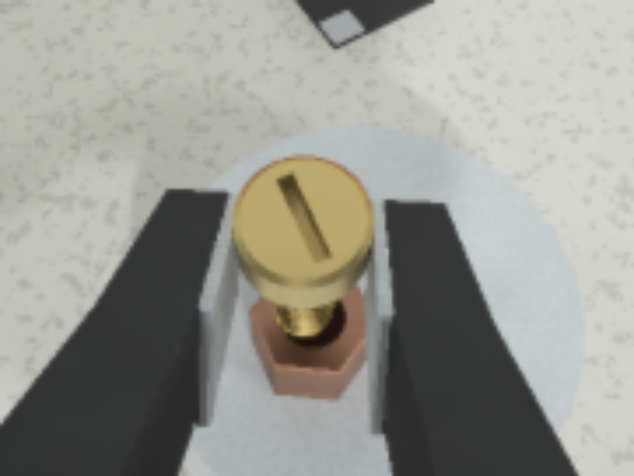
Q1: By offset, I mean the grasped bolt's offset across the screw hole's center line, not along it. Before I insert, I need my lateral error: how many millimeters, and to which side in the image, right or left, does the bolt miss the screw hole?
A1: 1.3 mm, left
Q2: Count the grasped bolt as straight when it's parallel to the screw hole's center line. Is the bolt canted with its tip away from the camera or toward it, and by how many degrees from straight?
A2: Tip away from the camera, 6°
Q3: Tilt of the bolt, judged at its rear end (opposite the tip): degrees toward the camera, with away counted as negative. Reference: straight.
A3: 6°
